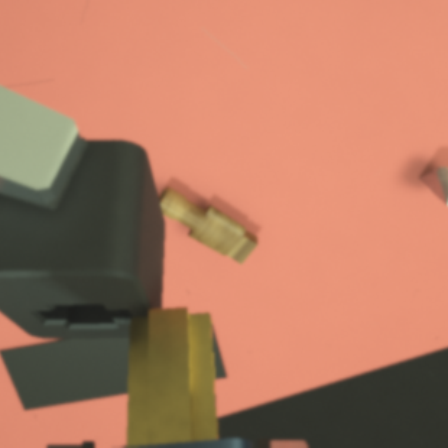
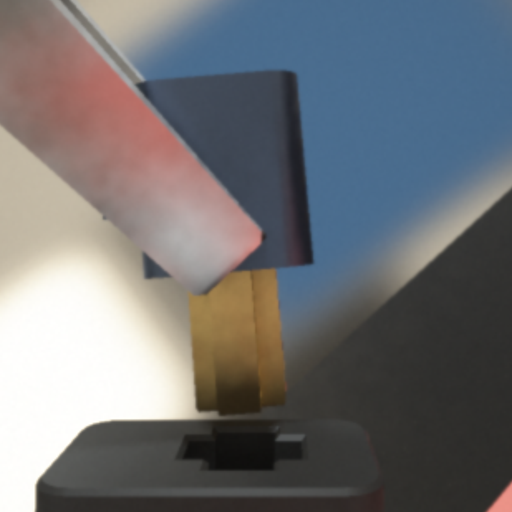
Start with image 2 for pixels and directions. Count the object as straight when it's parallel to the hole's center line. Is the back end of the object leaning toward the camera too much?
No

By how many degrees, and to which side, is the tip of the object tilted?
5° to the right

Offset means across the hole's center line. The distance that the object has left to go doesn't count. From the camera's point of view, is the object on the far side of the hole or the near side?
The far side
